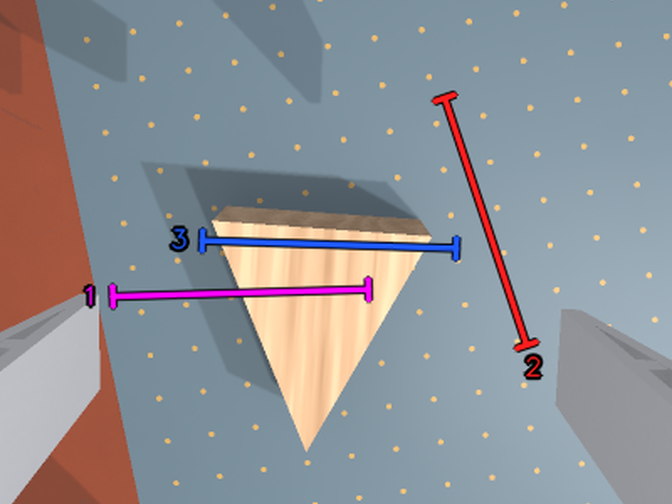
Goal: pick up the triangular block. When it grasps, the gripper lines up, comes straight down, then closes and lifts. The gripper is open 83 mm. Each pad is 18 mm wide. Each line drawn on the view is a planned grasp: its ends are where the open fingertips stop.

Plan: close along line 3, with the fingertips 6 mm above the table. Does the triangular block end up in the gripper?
Yes
